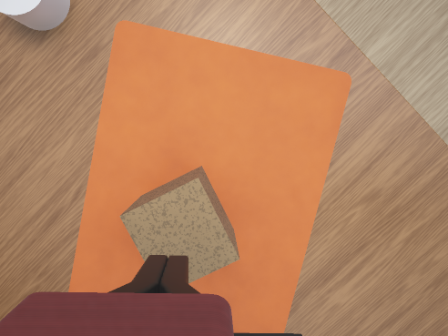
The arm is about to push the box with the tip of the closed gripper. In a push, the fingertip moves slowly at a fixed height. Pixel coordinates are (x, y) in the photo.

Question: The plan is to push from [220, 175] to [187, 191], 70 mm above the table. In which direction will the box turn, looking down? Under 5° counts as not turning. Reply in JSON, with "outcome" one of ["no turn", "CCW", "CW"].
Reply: {"outcome": "CCW"}
